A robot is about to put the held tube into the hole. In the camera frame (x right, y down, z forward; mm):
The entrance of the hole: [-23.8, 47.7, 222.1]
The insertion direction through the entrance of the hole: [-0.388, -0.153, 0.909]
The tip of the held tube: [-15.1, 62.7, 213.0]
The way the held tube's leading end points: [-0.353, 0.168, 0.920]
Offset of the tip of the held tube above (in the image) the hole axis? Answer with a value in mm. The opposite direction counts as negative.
-13
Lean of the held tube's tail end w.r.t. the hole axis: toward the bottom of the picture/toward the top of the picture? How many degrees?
19° up
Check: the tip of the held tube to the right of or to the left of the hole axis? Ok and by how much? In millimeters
4 mm right
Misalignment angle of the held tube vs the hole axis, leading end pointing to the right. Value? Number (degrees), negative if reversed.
1
